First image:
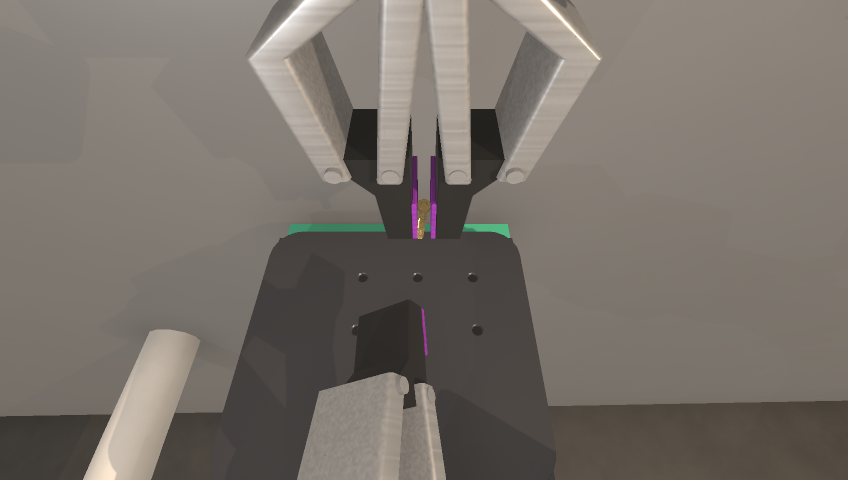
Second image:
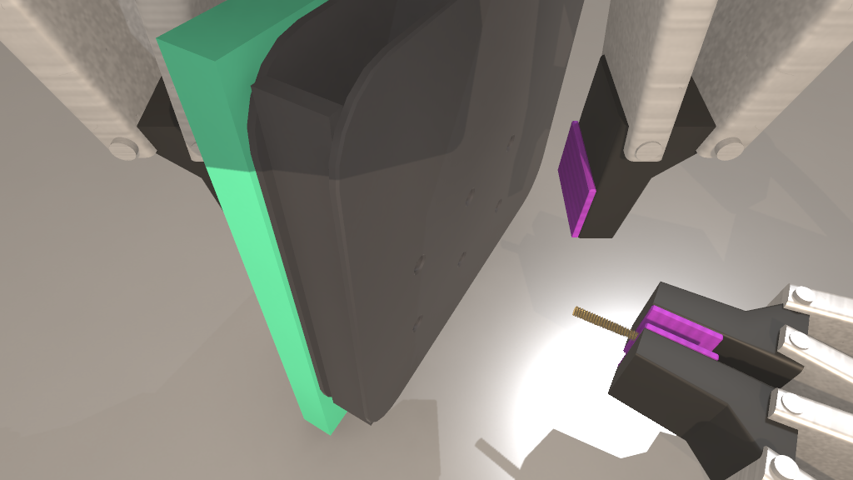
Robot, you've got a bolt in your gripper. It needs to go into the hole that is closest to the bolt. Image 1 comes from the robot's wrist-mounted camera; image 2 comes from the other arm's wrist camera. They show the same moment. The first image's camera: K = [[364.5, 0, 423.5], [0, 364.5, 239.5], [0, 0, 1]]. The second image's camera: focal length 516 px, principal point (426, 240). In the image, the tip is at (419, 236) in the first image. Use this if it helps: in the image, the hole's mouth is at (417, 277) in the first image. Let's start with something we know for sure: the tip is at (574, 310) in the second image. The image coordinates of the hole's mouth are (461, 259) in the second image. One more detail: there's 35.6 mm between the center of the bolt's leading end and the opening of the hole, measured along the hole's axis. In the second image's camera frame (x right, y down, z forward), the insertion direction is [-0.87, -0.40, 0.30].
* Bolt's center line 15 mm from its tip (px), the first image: (422, 216)
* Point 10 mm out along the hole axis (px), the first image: (417, 266)
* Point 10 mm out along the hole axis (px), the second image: (491, 272)
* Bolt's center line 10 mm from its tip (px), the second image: (610, 325)
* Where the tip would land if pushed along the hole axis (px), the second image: (460, 258)
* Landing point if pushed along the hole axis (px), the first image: (420, 280)
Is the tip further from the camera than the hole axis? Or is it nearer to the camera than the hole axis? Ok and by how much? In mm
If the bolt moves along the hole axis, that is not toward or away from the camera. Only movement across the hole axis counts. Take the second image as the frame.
2.3 mm nearer
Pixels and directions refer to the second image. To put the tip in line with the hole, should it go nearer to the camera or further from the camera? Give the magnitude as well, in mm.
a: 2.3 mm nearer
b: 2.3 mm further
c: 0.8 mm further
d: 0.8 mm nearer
b
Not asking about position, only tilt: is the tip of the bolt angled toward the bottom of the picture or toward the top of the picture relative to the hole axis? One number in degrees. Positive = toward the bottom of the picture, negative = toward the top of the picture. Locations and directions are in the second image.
2
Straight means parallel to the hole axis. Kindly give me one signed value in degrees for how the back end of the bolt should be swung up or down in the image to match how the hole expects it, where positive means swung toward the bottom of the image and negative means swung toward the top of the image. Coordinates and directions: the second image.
+2°
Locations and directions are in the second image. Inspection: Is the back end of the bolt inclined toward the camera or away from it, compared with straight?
The back end is inclined 10° toward the camera.
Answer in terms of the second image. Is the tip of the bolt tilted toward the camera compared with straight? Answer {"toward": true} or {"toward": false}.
{"toward": false}
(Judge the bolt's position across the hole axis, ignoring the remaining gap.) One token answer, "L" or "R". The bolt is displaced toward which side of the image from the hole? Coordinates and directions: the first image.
R
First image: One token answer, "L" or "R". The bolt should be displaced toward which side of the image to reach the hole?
L
